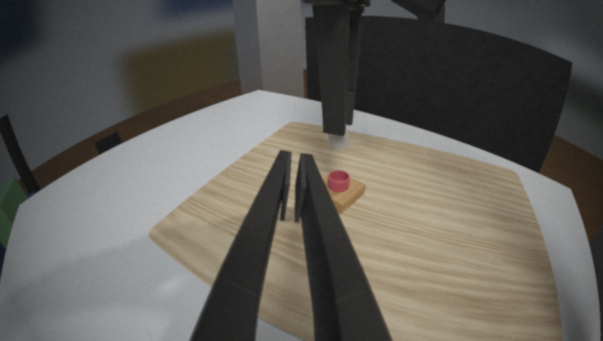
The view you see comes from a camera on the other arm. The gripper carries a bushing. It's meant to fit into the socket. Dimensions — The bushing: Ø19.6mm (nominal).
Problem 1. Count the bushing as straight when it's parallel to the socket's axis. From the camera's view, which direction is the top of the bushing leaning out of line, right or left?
Left
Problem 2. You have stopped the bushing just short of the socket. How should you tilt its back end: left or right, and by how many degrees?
Right, 14°
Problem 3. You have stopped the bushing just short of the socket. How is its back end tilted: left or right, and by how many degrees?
Left, 14°
